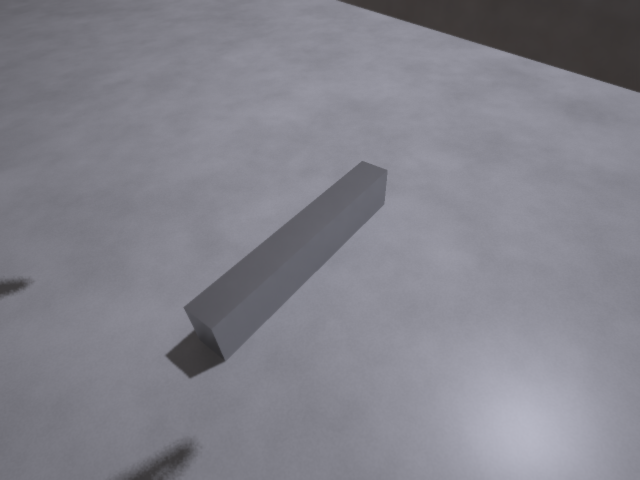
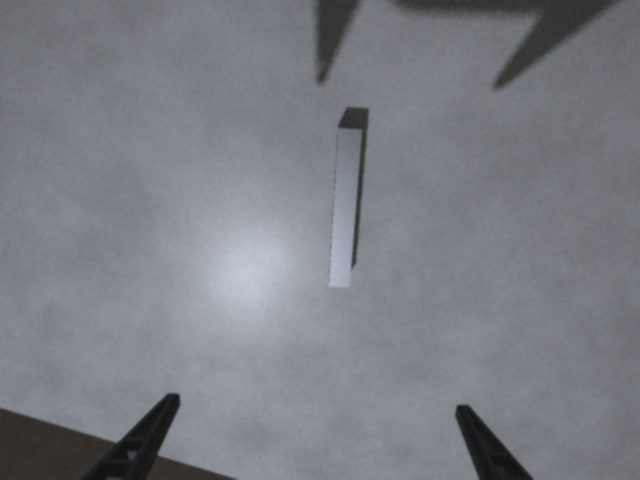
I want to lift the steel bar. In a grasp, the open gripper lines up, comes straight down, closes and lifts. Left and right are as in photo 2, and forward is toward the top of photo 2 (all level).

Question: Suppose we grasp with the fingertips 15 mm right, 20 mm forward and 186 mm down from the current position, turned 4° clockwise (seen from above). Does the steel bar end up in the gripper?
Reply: Yes
